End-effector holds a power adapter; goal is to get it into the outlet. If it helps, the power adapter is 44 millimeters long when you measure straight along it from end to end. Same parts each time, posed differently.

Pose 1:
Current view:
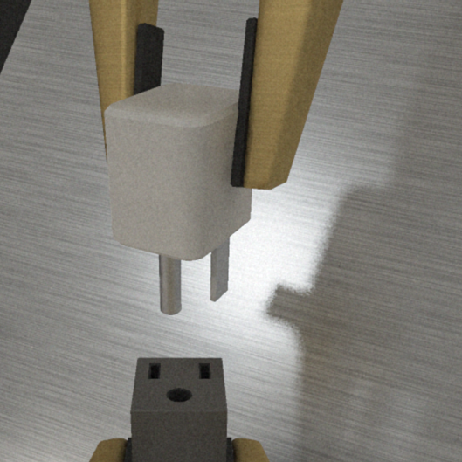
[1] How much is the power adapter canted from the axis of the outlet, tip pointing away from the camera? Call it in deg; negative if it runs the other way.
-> 5
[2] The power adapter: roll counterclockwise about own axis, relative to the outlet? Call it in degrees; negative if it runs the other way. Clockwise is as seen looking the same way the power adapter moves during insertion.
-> -30
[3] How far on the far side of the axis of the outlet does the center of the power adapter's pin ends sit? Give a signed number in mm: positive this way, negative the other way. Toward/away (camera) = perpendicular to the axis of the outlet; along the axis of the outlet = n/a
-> -1.4
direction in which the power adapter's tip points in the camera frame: [0.00, 0.86, 0.52]

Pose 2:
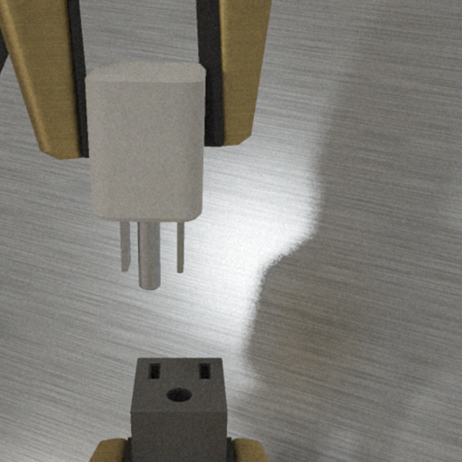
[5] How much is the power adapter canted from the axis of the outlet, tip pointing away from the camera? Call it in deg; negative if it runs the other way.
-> 0
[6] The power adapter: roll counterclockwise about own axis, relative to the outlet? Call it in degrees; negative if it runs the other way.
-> -2
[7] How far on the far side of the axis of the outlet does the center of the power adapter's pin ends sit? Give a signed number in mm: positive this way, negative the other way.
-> 0.2
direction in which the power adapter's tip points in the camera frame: [-0.01, 0.90, 0.44]
